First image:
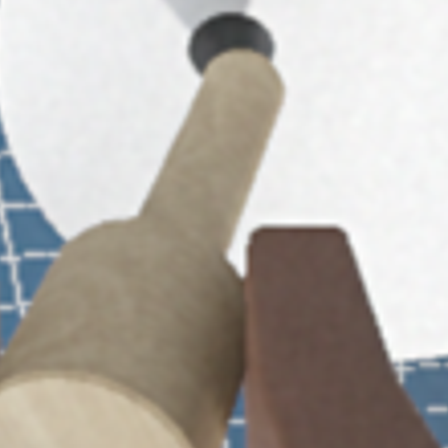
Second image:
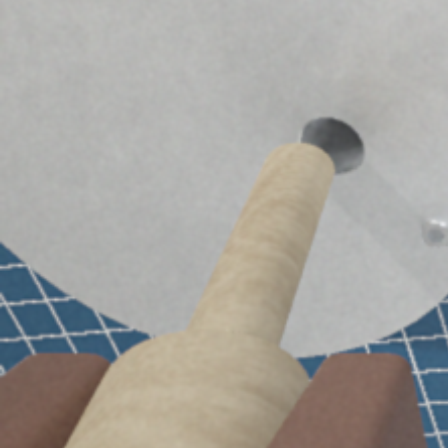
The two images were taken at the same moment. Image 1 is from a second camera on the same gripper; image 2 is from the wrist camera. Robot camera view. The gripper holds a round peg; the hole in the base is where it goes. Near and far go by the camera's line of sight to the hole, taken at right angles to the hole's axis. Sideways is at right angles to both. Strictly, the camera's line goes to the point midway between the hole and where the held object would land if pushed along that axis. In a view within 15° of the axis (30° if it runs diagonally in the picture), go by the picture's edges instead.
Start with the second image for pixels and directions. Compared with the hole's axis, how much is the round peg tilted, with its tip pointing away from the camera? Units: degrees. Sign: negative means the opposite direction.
7

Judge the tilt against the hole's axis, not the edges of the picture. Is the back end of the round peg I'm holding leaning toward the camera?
Yes.

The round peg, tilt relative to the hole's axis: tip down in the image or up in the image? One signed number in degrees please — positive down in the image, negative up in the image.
-14

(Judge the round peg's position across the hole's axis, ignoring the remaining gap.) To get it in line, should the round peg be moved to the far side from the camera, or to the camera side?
To the camera side, 1 mm.

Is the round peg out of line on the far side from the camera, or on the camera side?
On the far side from the camera, 1 mm.
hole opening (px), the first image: (231, 50)
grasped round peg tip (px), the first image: (244, 88)
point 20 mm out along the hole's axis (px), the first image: (239, 155)
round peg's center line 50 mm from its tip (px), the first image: (128, 362)
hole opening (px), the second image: (331, 146)
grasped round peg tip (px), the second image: (299, 169)
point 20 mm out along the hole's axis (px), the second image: (262, 212)
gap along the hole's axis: 8 mm
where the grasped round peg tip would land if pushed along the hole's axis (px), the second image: (324, 146)
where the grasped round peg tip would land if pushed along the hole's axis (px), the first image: (241, 50)

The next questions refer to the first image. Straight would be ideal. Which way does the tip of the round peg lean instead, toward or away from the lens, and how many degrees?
Away from the lens, 8°

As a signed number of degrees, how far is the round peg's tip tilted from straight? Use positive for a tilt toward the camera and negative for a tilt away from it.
-8°
